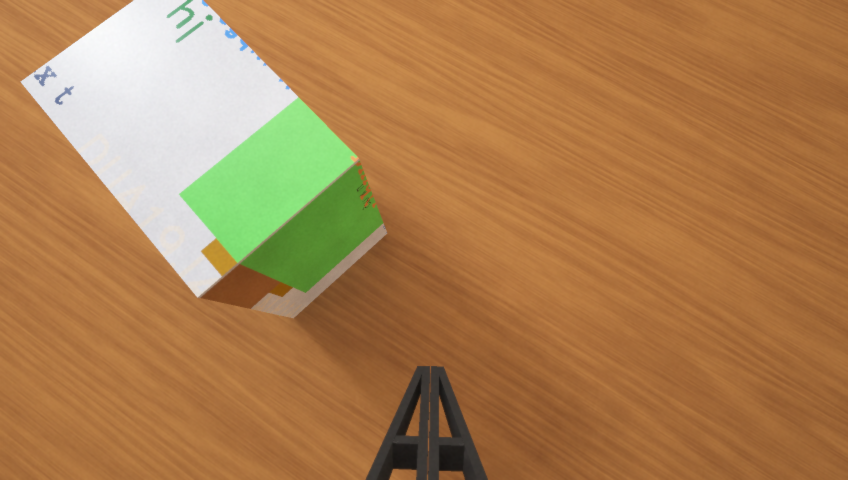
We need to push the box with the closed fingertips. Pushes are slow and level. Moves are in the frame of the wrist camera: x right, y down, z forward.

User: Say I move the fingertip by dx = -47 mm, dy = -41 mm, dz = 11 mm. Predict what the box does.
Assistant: It slides along with almost no turn.
